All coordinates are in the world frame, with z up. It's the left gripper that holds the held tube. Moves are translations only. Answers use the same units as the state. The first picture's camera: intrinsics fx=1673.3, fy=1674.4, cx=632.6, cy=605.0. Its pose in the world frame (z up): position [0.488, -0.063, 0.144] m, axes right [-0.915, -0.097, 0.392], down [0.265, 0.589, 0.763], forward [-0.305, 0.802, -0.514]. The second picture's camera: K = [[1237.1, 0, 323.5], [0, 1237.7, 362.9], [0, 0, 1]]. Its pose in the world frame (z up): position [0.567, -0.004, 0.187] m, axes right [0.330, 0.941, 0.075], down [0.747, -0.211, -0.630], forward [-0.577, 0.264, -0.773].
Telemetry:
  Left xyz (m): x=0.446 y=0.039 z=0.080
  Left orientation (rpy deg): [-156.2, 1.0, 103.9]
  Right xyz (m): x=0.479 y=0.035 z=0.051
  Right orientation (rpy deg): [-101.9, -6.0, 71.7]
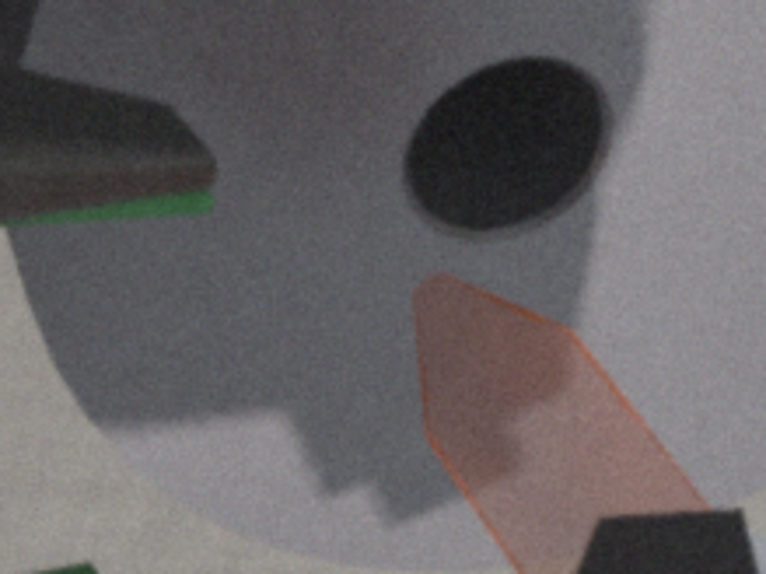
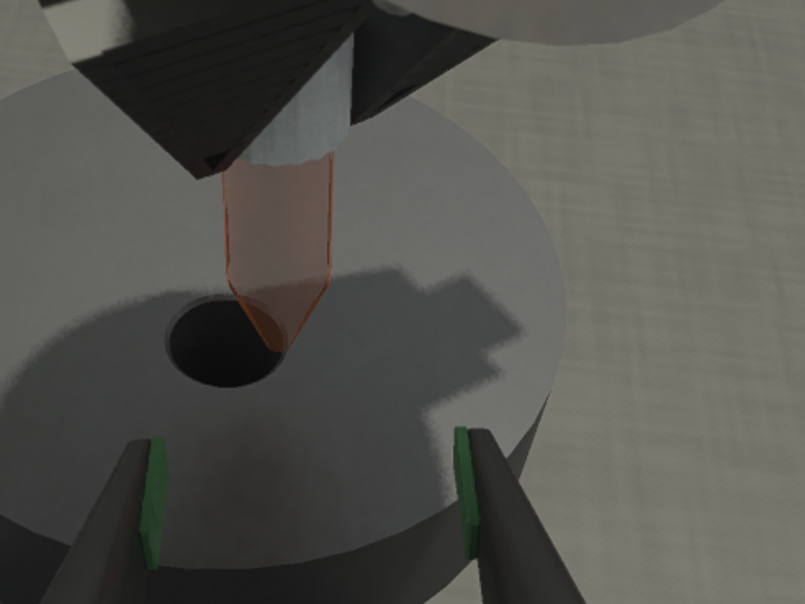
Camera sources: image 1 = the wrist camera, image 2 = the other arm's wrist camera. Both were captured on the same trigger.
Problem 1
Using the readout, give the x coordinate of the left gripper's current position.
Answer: 0.446
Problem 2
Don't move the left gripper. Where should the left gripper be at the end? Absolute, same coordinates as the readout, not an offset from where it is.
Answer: x=0.446 y=0.039 z=0.080
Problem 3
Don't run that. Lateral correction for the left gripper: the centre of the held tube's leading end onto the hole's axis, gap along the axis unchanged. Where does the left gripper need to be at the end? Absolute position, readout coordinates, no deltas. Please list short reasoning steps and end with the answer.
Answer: Now at x=0.446 y=0.039 z=0.080
Move by x=-0.011 y=-0.005 z=0.000
x: 0.446 - 0.011 = 0.435
y: 0.039 - 0.005 = 0.034
z: 0.080 + 0.000 = 0.080
Answer: x=0.435 y=0.034 z=0.080
